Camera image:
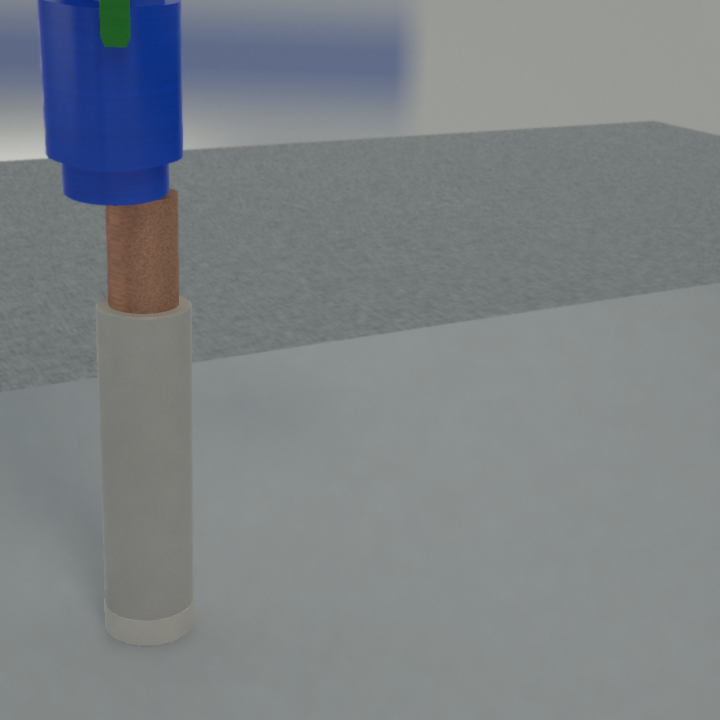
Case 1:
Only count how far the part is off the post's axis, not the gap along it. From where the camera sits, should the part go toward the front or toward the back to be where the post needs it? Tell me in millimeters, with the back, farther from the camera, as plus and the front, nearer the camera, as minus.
+3 mm

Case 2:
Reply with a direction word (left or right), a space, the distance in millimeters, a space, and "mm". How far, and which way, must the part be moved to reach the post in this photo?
right 6 mm

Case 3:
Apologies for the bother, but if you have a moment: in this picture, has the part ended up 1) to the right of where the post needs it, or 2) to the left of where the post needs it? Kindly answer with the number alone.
2

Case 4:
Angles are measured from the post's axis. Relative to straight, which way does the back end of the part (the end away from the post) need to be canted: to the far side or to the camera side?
Far side
